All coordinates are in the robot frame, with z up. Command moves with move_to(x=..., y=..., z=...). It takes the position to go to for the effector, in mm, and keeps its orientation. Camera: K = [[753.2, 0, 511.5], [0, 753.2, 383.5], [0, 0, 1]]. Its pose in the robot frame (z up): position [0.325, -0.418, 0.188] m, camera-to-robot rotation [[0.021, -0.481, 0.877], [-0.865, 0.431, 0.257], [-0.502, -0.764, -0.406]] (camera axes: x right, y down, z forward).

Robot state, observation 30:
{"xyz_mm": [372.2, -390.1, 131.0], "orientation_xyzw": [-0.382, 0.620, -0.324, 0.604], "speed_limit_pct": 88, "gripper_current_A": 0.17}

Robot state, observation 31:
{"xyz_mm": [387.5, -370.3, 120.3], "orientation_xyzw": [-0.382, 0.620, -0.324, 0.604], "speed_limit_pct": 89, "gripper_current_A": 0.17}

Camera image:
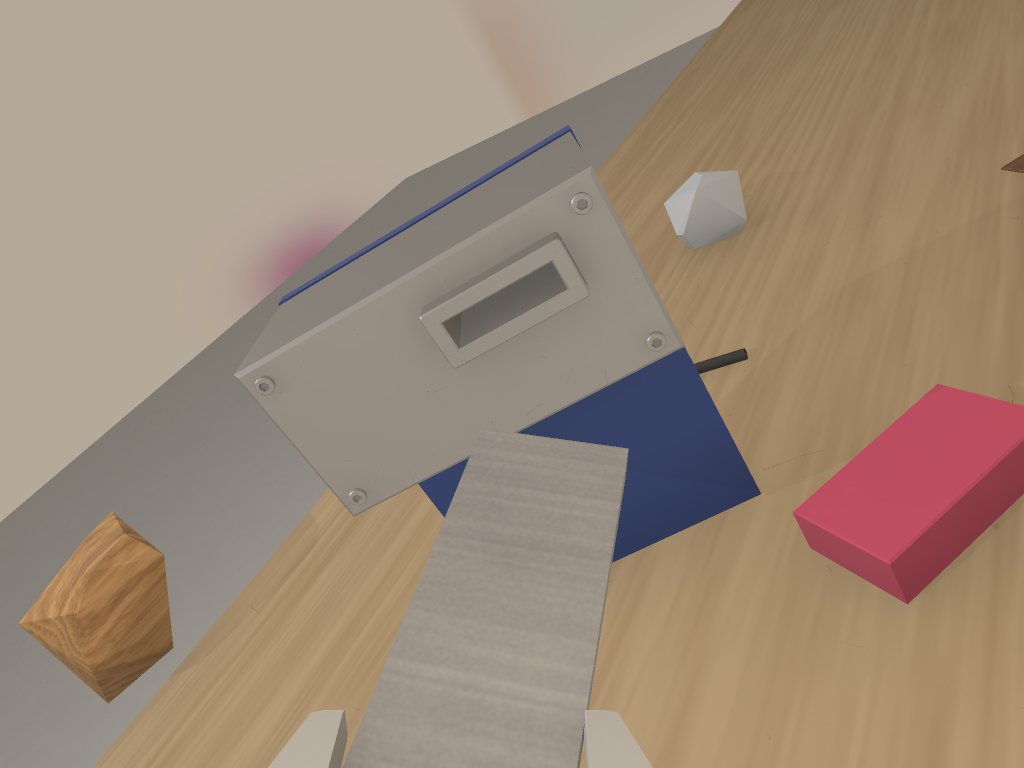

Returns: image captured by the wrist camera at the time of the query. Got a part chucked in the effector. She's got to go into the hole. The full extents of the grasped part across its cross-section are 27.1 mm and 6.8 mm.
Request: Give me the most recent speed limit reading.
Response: 89%
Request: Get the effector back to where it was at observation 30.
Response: move_to(x=372.2, y=-390.1, z=131.0)
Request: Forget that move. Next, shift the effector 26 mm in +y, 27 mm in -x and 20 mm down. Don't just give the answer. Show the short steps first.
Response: Now at [387.5, -370.3, 120.3]
Move by [-27.0, 26.0, -20.0]
x: 387.5 - 27.0 = 360.5
y: -370.3 + 26.0 = -344.3
z: 120.3 - 20.0 = 100.3
So: move_to(x=360.5, y=-344.3, z=100.3)
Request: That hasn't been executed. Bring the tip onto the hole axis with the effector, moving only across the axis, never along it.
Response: move_to(x=387.5, y=-370.6, z=137.3)
